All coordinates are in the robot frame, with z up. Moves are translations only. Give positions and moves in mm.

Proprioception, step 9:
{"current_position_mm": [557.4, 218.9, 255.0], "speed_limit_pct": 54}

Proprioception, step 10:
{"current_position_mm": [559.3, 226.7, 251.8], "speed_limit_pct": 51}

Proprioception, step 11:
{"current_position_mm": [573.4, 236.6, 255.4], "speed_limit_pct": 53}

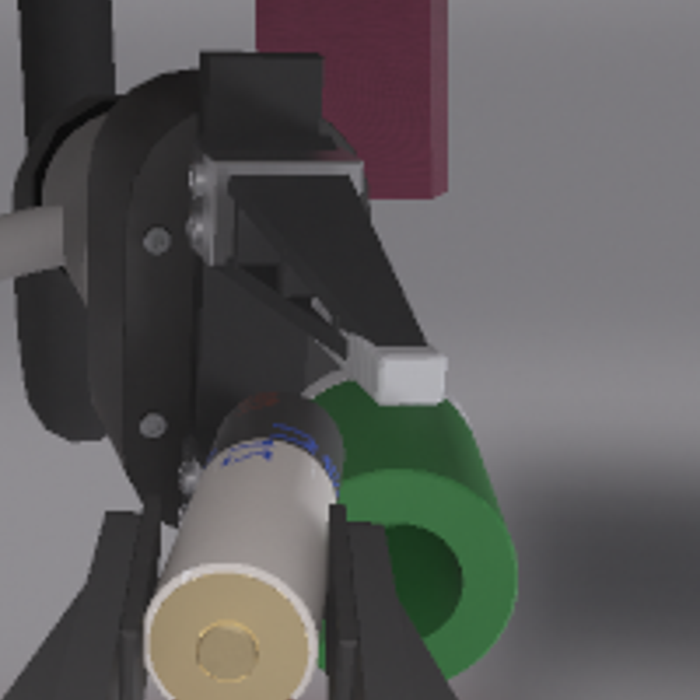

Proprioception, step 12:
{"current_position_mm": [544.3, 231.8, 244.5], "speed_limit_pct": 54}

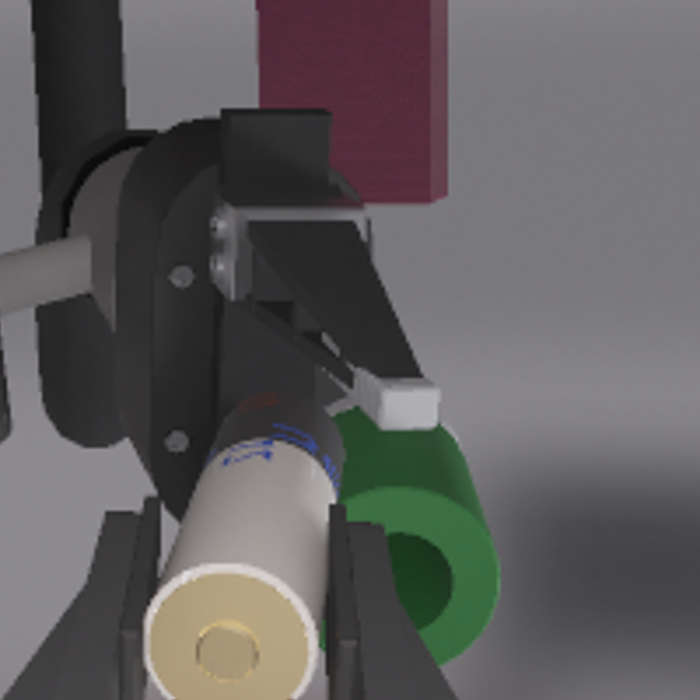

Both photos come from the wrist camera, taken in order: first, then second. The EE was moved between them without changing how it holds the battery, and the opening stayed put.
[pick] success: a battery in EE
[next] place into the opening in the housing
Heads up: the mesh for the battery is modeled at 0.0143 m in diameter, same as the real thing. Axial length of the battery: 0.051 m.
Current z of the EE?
244.5
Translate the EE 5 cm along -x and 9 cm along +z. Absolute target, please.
[494.3, 231.8, 334.5]
